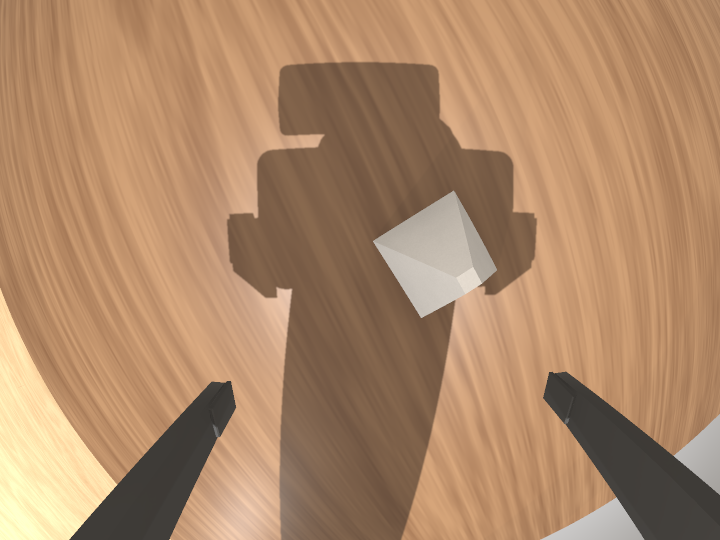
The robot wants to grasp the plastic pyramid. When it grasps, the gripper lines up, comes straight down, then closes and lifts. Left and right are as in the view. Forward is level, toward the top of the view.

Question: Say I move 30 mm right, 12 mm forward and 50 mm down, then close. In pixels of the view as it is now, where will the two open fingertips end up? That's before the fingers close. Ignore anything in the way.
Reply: (338, 309) and (553, 303)

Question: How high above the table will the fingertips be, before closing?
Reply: 32 mm

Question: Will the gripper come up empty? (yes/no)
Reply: yes

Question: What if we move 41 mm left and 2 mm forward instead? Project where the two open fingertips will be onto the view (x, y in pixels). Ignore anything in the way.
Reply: (128, 374) and (425, 389)

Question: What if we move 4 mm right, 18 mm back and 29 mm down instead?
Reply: (272, 395) and (513, 387)

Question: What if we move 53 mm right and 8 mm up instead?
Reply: (410, 415) and (663, 375)

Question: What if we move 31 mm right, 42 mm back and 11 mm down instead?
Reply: (339, 470) and (569, 445)

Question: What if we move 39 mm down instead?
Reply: (265, 343) and (503, 339)

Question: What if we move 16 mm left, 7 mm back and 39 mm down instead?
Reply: (231, 356) and (468, 355)

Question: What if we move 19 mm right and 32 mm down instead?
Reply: (307, 352) and (547, 342)

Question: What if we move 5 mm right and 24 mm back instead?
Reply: (259, 452) and (541, 438)
